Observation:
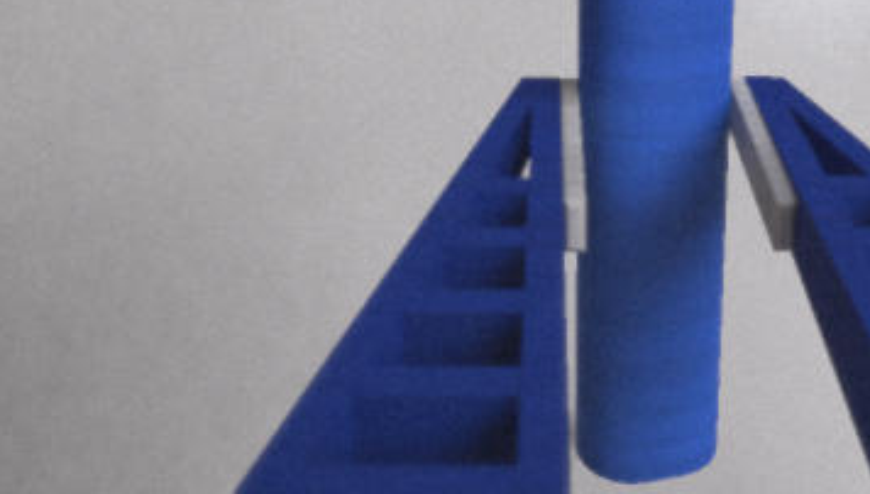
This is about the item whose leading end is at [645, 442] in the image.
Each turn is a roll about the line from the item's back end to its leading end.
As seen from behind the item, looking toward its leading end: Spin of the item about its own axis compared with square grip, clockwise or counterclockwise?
Counterclockwise

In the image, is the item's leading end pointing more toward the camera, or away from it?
Away
